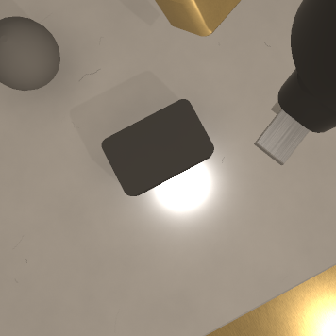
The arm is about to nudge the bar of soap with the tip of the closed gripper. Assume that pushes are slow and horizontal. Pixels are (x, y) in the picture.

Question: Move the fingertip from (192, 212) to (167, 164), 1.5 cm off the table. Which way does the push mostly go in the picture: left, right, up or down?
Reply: up

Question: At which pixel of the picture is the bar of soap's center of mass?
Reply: (159, 148)

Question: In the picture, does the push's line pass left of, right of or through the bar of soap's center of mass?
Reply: Through it

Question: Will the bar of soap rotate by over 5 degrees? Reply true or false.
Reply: false
